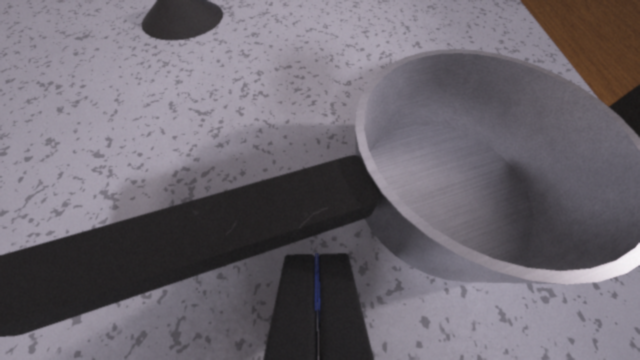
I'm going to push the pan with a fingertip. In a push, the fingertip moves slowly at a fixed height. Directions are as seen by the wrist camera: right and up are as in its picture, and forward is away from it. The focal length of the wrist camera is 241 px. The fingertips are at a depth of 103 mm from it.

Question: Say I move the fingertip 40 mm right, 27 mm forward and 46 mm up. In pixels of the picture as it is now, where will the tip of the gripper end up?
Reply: (391, 172)

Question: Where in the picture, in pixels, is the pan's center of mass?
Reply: (439, 178)

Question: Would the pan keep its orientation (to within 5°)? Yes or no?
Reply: No
